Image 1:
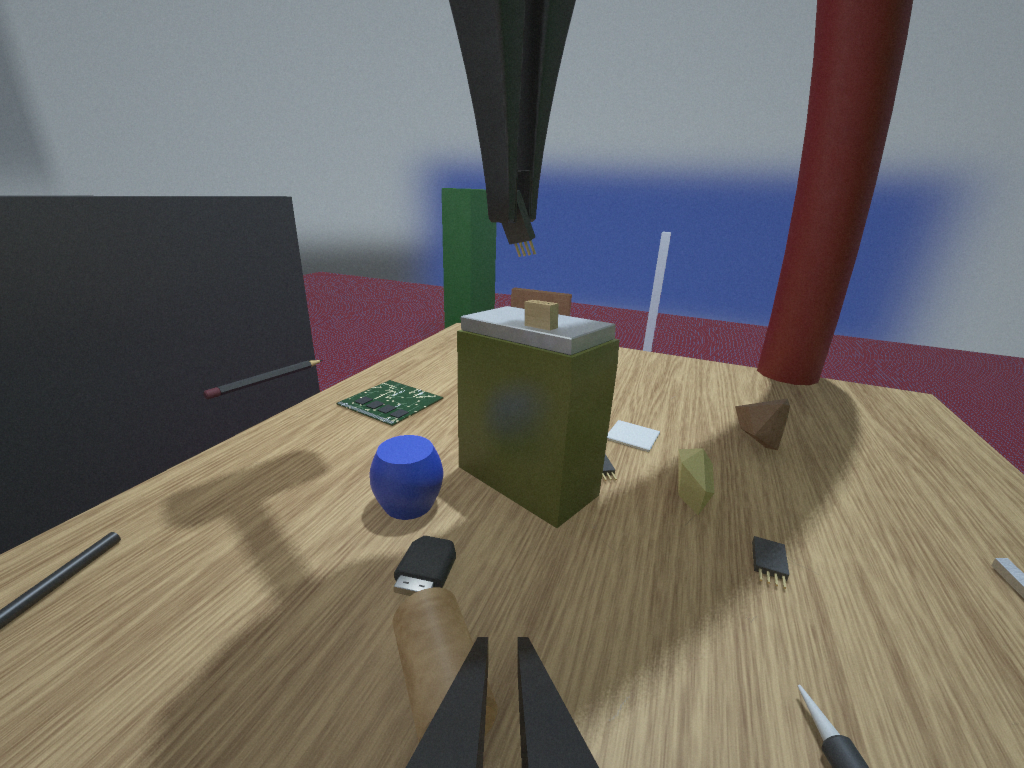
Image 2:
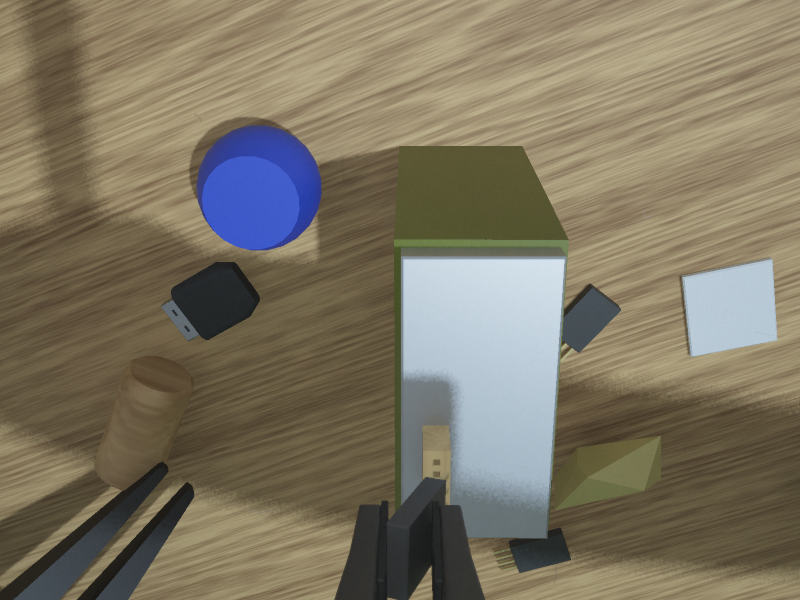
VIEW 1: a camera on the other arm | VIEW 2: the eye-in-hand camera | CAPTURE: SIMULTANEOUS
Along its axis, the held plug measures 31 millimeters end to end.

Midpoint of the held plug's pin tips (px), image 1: [527, 255]
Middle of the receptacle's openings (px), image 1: [541, 302]
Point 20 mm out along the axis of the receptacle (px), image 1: [541, 262]
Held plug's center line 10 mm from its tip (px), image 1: [520, 236]
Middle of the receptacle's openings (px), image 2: [436, 481]
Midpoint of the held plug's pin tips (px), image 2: [445, 497]
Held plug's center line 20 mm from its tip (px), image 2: [416, 536]
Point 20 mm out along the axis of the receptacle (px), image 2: [439, 529]
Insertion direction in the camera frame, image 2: [0.02, -0.34, 0.94]
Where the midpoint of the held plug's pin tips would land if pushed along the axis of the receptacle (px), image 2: [442, 444]
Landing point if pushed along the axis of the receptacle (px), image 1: [527, 299]
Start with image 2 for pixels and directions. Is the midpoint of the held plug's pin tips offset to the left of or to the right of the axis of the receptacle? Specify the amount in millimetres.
Right, 1.9 mm
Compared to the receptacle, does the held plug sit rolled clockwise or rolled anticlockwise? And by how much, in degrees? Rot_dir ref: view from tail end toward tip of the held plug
0 degrees
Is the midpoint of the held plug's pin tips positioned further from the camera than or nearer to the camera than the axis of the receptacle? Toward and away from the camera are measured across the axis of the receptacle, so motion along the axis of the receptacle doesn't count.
Nearer
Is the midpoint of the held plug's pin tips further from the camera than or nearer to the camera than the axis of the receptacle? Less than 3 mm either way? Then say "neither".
Nearer
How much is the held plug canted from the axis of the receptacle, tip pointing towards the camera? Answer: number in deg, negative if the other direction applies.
-11
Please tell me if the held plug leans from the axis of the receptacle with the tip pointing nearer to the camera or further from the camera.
Further
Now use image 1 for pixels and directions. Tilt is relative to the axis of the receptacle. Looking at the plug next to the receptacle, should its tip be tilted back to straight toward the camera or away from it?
Its tip should be tilted back toward the camera.
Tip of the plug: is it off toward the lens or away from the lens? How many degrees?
Away from the lens, 9°
